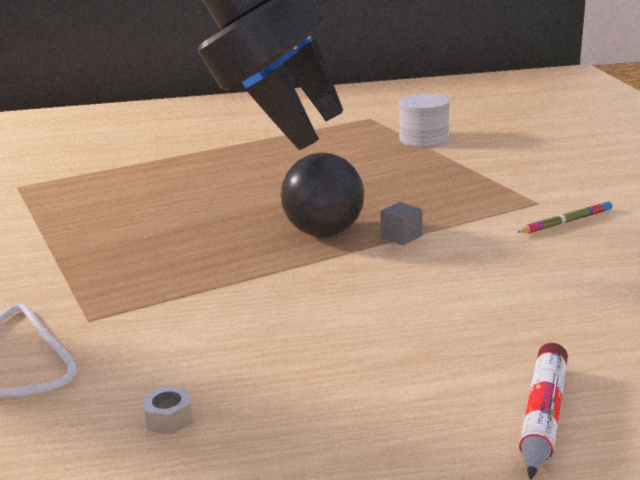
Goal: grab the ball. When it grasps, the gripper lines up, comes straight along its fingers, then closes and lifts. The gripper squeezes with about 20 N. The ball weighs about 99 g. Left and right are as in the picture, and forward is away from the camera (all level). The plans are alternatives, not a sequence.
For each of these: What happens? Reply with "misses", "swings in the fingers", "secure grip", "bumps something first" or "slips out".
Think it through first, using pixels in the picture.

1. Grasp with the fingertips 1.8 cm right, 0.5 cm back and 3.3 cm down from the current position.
Open fingertips: [336, 185] and [357, 156]
Their height above the table: 5.5 cm
Way in: clear.
The fingers overlap it by 2.0 cm from their tips.
They meet a corner or a slope.
That's too steep for friction to hold.
Answer: slips out

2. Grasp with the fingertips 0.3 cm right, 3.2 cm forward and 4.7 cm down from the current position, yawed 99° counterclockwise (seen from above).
Open fingertips: [289, 171] and [367, 171]
Their height above the table: 4.1 cm
Way in: clear.
The fingers overlap it by 3.4 cm from their tips.
They meet a corner or a slope.
That's too steep for friction to hold.
Answer: slips out
